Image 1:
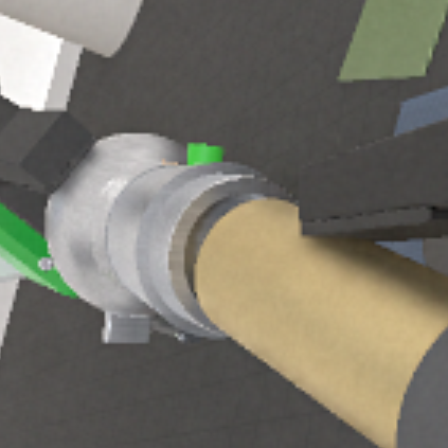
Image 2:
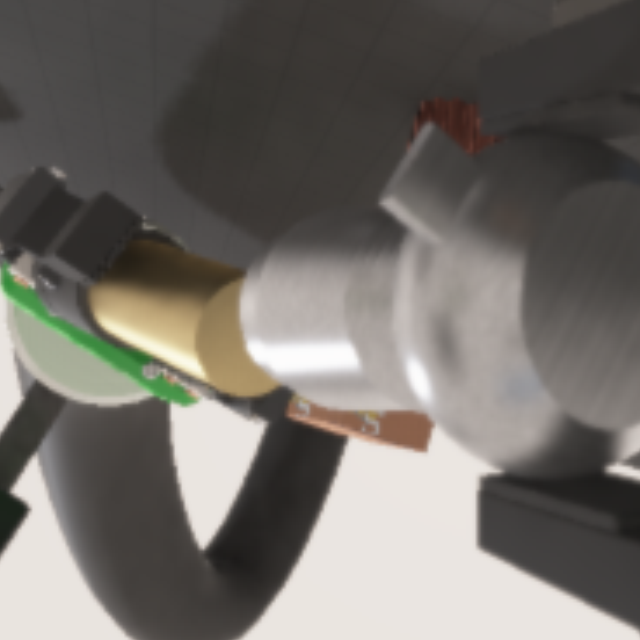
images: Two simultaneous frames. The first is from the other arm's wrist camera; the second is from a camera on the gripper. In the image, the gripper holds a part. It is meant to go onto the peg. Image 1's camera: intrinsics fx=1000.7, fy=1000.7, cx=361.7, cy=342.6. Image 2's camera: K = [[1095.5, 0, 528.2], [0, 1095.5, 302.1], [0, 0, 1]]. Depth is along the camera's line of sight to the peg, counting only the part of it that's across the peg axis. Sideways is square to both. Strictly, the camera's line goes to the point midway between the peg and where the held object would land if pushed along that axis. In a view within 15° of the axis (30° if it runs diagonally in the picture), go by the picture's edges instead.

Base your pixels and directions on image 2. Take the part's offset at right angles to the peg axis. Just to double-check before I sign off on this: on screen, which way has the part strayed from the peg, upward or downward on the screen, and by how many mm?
Upward, 10 mm
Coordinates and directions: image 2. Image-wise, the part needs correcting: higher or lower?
Lower
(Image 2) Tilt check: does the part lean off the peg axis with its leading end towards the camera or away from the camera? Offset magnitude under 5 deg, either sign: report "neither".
away
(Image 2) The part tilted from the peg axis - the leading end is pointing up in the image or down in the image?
down
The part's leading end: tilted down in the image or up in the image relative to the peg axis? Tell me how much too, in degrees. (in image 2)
8 deg down
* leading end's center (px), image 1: (245, 258)
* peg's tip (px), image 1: (261, 269)
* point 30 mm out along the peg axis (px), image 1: (189, 226)
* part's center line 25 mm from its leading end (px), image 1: (202, 245)
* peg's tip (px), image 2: (253, 336)
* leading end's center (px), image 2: (319, 308)
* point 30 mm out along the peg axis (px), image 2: (327, 367)
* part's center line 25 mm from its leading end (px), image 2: (385, 307)
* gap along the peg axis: 22 mm
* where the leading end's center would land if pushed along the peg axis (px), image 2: (265, 290)
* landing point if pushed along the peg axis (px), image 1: (301, 291)
